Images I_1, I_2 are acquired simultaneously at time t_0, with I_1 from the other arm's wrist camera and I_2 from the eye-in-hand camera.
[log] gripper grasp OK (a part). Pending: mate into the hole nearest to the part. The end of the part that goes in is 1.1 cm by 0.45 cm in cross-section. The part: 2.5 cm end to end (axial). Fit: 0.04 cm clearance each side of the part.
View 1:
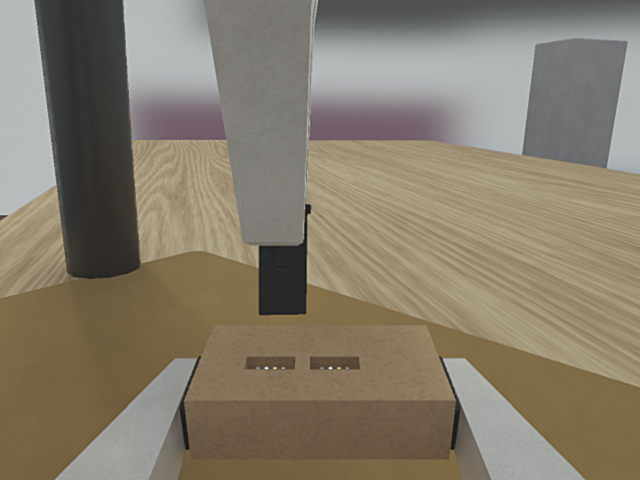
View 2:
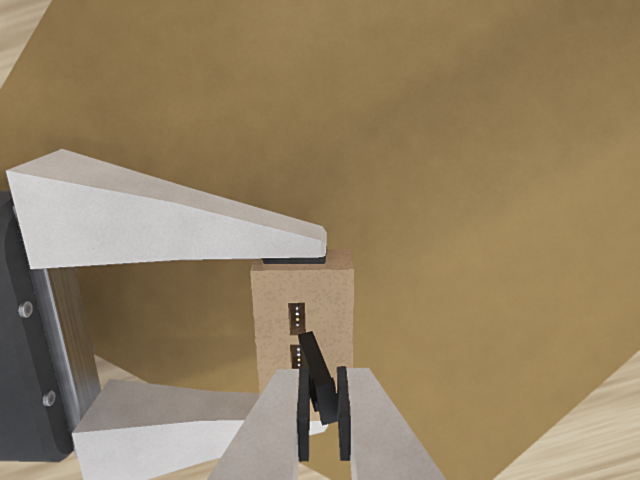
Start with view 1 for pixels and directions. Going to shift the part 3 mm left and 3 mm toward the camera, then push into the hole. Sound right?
No. Swing the part's tail end 2° left and 13° toward the camera, pivoting on its tip. Twist it 7° clockwise, as seen from its tail end. Then make that move, and push it straight in.

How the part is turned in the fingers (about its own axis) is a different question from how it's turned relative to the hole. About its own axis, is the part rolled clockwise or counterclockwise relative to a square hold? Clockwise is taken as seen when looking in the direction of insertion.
Counterclockwise

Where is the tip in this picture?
(282, 312)

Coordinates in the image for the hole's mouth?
(270, 362)

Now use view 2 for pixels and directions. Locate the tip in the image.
(307, 347)

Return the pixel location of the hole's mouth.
(297, 319)

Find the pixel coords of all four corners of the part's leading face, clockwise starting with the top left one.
(297, 333), (312, 330), (317, 360), (302, 364)

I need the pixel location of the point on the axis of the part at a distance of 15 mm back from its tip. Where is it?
(319, 378)

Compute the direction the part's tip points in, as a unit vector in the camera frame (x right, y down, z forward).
[-0.23, -0.37, 0.90]

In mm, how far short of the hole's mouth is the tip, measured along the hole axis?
12 mm

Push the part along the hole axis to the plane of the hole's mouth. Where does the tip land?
(308, 326)

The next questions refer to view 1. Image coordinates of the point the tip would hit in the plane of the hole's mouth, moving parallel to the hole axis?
(283, 354)

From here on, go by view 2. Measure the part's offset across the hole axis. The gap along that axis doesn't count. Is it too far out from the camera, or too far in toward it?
Too far out from the camera, 3 mm.
